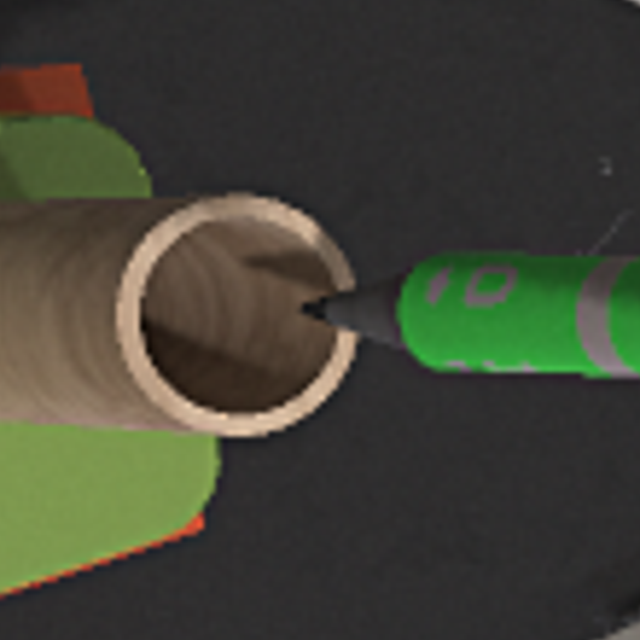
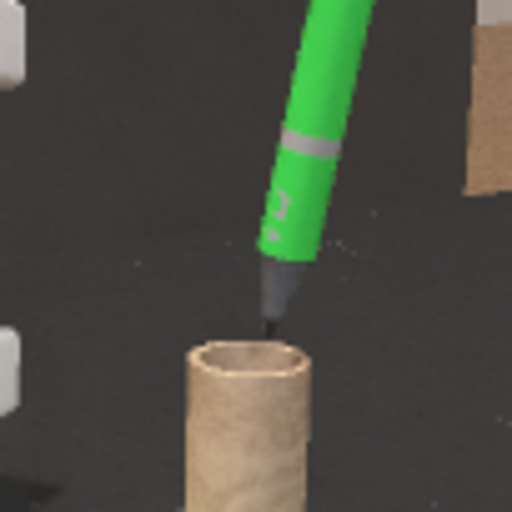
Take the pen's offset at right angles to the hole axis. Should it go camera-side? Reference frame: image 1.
Yes.
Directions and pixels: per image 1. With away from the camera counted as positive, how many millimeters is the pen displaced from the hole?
2.2 mm
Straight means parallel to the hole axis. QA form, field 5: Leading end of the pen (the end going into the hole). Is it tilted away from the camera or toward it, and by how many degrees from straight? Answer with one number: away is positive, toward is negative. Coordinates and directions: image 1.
-10°
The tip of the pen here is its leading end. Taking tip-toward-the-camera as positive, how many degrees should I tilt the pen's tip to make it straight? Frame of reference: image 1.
-10 degrees
